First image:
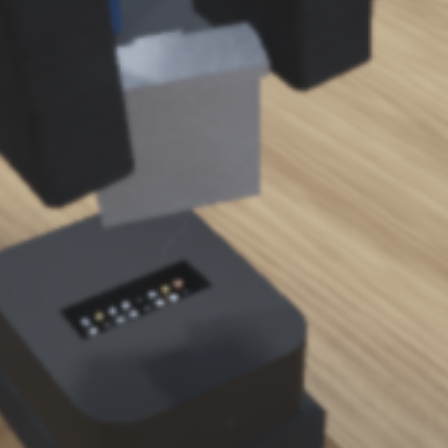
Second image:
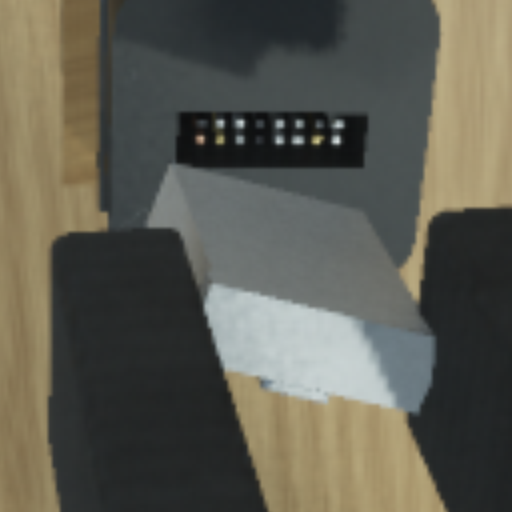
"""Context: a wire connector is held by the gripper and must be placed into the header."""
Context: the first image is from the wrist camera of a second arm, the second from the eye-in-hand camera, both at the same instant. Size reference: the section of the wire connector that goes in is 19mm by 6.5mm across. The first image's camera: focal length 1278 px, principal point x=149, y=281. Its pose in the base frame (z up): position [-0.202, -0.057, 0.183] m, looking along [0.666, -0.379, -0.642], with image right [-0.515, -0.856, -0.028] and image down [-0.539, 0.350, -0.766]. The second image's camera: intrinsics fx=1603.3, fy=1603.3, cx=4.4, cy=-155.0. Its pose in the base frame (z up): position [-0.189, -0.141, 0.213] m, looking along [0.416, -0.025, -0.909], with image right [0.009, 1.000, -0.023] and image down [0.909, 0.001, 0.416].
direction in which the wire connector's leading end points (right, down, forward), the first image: [0.06, 0.65, 0.76]
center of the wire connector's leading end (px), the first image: x=176, y=193
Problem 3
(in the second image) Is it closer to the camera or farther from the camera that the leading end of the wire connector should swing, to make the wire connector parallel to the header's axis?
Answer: closer
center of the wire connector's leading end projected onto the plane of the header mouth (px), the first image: x=178, y=303
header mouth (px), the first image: x=136, y=298
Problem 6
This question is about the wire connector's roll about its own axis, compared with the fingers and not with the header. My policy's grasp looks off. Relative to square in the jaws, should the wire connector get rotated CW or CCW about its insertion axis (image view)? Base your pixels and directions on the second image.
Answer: CCW
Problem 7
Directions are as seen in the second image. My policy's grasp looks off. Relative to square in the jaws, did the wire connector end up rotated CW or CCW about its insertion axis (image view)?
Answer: CW
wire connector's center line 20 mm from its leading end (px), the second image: x=314, y=345
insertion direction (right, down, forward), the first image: [0.03, 0.77, 0.64]
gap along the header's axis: 17.4 mm
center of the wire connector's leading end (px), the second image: x=254, y=215
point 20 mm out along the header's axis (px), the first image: x=130, y=170
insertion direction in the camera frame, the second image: [0.02, -0.42, 0.91]
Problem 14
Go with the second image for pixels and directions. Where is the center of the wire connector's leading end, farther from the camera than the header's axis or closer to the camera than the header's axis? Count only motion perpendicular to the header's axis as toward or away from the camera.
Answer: closer
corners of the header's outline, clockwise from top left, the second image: x=178, y=112, x=369, y=113, x=363, y=168, x=175, y=167
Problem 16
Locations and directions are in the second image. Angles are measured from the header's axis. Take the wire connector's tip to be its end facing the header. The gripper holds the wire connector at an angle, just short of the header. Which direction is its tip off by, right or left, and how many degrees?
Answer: Left, 8 degrees
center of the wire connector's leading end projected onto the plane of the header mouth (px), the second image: x=234, y=108
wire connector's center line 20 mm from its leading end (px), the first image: x=167, y=64
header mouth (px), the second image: x=271, y=140
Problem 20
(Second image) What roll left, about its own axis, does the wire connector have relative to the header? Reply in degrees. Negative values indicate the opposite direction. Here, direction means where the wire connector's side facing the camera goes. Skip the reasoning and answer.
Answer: -19
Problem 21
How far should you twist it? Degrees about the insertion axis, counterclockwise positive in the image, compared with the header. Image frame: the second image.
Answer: +19
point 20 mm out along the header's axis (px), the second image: x=299, y=268
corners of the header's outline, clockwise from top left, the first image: x=57, y=310, x=185, y=258, x=213, y=286, x=83, y=340
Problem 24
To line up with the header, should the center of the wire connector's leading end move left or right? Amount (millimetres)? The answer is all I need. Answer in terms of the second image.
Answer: right, 3.0 mm
